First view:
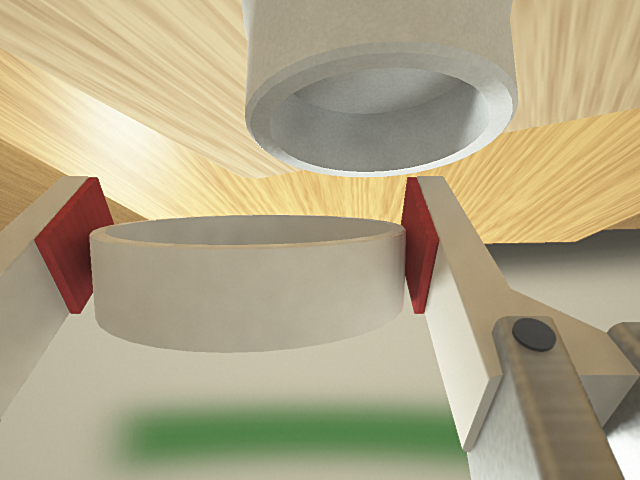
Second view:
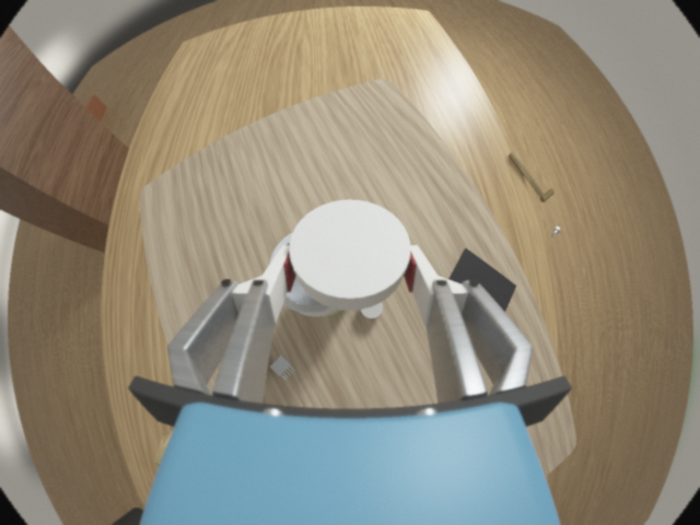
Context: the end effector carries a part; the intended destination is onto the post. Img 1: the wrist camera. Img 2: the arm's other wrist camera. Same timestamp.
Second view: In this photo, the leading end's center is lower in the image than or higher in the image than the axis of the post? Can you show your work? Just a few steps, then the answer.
Leading end at [350, 258], post at [309, 269]
Gap along the axis ≈ 19.6 mm
Pushed straight on, it lands at [349, 265]
Its miss has a component of 3.4 px up in the image
Scale that way ≈ 1.59 px/mm
Offset = 3.4 / 1.59 = 2.1 mm
Answer: Higher
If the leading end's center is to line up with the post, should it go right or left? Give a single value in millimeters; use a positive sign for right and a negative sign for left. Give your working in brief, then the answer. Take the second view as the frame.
Leading end at [350, 258], post at [309, 269]
Gap along the axis ≈ 19.6 mm
Pushed straight on, it lands at [349, 265]
Its miss has a component of 40.4 px right
Scale that way ≈ 1.62 px/mm
Offset = 40.4 / 1.62 = 24.9 mm
Answer: -24.9
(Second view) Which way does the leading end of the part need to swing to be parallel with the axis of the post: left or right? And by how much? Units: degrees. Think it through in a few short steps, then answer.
Leading end at [350, 258]
10 mm back along its center line: [350, 247]
If it were straight, that would be at [350, 254]
The difference has a component of 0.0 px right
At about 1.97 px/mm, that's 0.0 / 1.97 = 0.0 mm
Its rear end leans asin(0.0 / 10) = 0° that way
Answer: 0 degrees
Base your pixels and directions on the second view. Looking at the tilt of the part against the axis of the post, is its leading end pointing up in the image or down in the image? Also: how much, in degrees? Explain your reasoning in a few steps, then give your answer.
Leading end at [350, 258]
10 mm back along its center line: [350, 247]
If it were straight, that would be at [350, 254]
The difference has a component of 6.6 px up in the image
At about 1.91 px/mm, that's 6.6 / 1.91 = 3.5 mm
Its rear end leans asin(3.5 / 10) = 20° that way, so its leading end points down in the image
Answer: 20 degrees down
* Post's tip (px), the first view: [376, 132]
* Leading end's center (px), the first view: [255, 225]
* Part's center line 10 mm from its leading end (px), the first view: [256, 273]
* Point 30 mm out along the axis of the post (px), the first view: [380, 274]
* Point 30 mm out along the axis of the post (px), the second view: [300, 258]
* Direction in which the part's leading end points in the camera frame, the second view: [0.00, 0.54, 0.84]
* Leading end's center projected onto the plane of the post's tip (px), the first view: [258, 137]
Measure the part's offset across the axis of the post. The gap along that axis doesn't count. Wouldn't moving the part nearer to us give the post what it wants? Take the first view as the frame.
Yes
